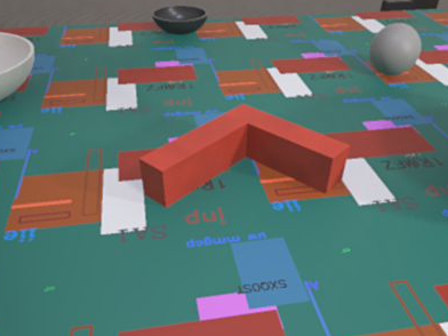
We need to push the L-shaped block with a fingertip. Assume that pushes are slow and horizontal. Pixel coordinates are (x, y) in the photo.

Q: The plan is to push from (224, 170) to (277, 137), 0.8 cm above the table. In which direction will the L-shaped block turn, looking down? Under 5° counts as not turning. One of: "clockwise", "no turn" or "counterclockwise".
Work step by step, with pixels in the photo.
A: In the photo, it goes mostly right.
The center of mass is at (242, 151). Projected to the push's height, it's at (242, 159).
The push's line passes through the center of mass.
Pushing right, through the center of mass, slides it with almost no turn.
Answer: no turn
